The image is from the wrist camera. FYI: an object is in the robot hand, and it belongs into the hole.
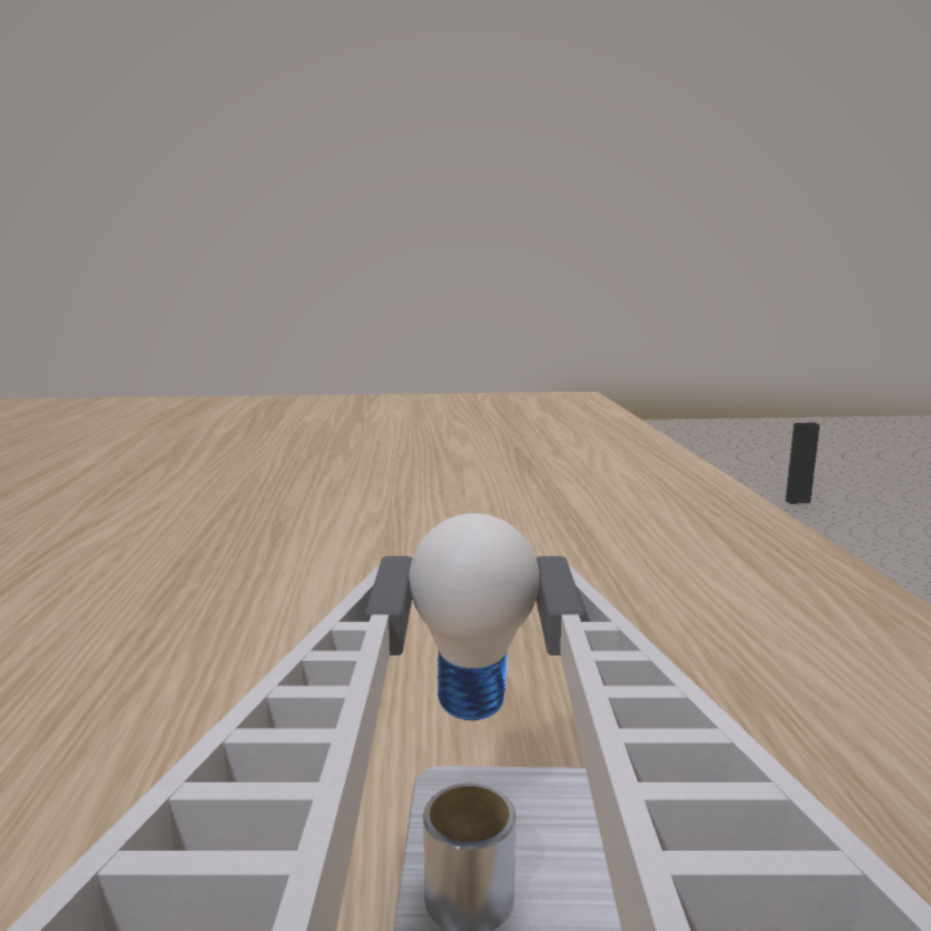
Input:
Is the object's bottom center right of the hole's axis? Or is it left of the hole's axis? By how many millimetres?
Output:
Right, 0.4 mm
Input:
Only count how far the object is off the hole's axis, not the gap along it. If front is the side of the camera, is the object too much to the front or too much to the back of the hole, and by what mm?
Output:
Too much to the back, 15.8 mm.
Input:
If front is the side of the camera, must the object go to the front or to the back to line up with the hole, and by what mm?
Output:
To the front, 15.8 mm.
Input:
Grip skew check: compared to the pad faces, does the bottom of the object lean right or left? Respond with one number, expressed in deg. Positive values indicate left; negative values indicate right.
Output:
1
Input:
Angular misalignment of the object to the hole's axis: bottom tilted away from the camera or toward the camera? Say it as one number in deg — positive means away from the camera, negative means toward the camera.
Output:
12
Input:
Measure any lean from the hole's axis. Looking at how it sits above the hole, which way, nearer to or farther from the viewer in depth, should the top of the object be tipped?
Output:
Away from the viewer
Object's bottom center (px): (471, 697)
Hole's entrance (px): (469, 812)
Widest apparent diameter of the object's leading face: 65 px
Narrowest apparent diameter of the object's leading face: 48 px
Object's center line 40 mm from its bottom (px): (475, 529)
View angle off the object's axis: 46°
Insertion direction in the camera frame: [0.00, 0.97, 0.25]
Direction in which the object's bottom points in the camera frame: [-0.02, 0.90, 0.44]
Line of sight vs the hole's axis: 50°
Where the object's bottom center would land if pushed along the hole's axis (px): (471, 759)
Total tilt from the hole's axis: 12°
